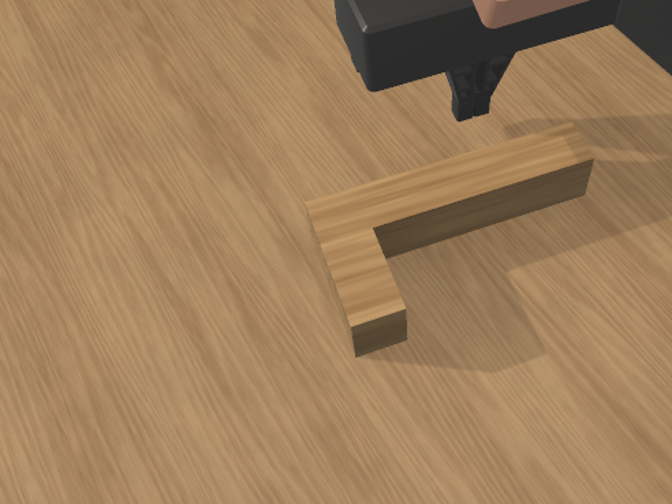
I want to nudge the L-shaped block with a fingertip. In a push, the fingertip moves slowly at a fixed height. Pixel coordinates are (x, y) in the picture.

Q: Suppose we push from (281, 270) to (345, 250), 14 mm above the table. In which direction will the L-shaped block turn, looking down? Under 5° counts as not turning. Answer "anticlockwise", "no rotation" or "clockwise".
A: no rotation
